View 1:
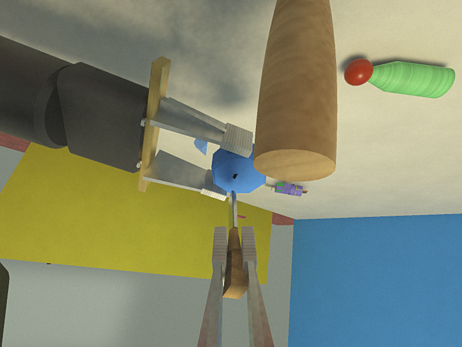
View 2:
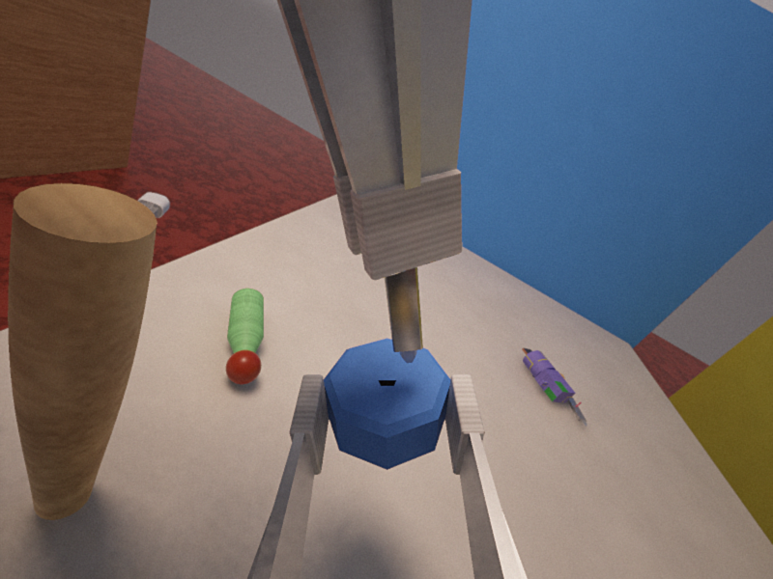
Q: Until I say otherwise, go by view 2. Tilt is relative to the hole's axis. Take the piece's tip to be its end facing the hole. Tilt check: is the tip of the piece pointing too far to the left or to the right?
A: right
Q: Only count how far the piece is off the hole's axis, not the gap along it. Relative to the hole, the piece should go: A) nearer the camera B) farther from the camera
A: A
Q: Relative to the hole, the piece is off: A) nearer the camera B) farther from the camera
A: B
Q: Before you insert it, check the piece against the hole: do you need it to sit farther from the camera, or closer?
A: Closer
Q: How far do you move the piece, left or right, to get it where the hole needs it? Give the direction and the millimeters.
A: 6.3 mm left
